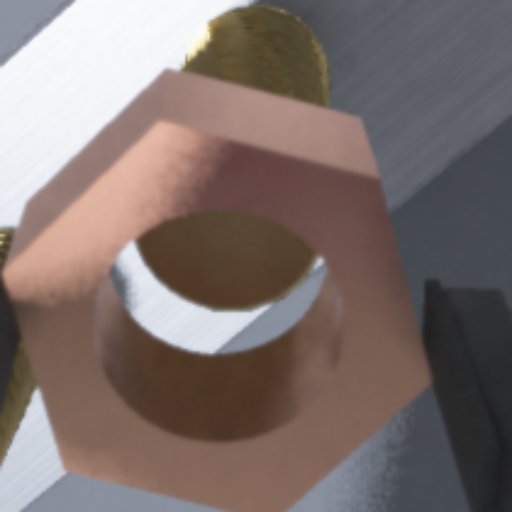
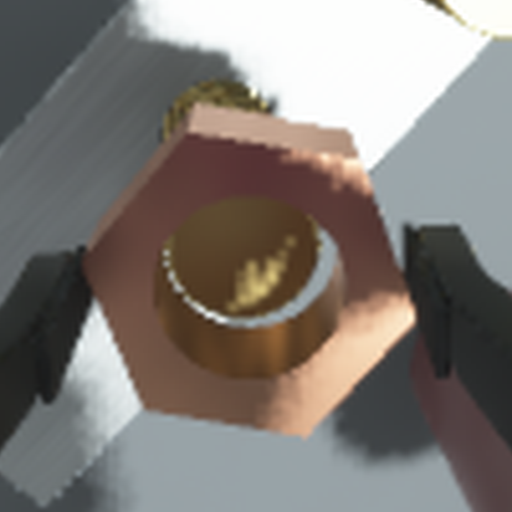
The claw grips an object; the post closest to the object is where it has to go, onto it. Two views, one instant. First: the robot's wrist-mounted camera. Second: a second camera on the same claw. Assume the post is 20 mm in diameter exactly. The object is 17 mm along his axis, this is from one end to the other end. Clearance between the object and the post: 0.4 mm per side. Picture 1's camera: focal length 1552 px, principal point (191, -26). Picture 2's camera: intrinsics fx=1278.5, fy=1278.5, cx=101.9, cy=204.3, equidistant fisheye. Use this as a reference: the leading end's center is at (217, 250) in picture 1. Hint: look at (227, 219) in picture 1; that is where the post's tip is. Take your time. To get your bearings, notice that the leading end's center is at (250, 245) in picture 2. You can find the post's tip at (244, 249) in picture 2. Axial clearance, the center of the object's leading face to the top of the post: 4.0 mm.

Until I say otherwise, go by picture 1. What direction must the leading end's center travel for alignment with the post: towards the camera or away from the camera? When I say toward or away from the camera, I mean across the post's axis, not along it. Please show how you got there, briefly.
Picture 1: leading end at (217, 250), post at (227, 219)
Picture 2: leading end at (250, 245), post at (244, 249)
Let g be the gap along the axis, d the offset away from picture 1's camera, and s the offset to the right in picture 1
s ≈ -0.4 mm
In picture 1 it looks 3.0 mm out along the axis: 0.32 g + 0.95 d = 3.0
In picture 2 it looks -0.3 mm out along the axis: 0.32 g - 0.91 d - 0.27 s = -0.3
Solving: g = 3.9 mm, d = 1.8 mm
Answer: towards
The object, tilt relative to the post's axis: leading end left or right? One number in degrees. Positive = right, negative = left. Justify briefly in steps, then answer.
Leading end at (217, 250)
10 mm back along its center line: (218, 293)
If it were straight, that would be at (209, 288)
The difference has a component of 9.5 px right
At about 11.45 px/mm, that's 9.5 / 11.45 = 0.8 mm
Its rear end leans asin(0.8 / 10) = 5° that way, so its leading end points left
Answer: -5
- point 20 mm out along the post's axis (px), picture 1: (212, 295)
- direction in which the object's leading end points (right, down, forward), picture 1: [0.01, -0.21, 0.98]
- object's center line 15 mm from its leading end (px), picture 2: (249, 284)
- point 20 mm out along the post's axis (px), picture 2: (256, 307)
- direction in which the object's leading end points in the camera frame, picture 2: [0.12, -0.25, 0.96]
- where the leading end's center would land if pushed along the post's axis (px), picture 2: (248, 235)
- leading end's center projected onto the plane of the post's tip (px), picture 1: (220, 236)
